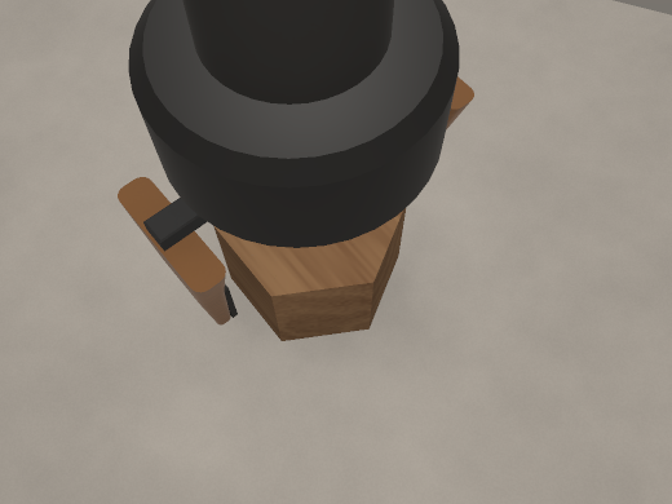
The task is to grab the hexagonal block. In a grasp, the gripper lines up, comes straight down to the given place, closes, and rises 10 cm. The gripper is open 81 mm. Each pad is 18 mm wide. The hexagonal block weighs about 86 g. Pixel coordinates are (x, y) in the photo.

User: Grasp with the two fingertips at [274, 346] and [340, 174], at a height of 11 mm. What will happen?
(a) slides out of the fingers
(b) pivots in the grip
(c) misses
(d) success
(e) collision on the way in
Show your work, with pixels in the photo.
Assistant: Way in: clear.
The fingers overlap it by 34 mm from their tips.
Width at the pads: 69 mm
Once gripped, the pads press on it head-on.
Weight: about 86 g
Center of mass: [313, 241], 2 mm horizontally from the middle of where it's gripped
The pads can hold that.
Answer: d
